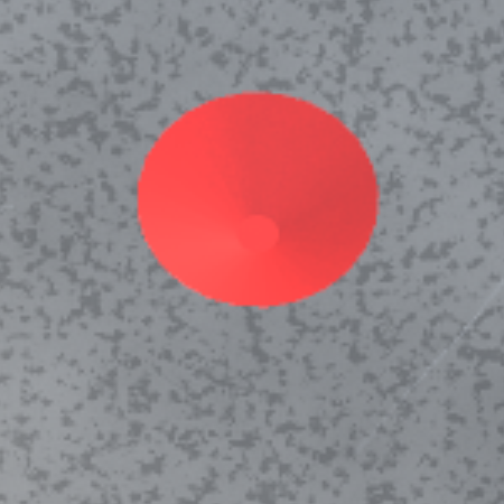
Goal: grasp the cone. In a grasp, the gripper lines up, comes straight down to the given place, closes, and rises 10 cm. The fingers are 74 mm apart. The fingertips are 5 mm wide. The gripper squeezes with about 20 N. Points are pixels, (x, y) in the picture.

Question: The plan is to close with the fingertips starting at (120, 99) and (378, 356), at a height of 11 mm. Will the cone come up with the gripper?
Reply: No
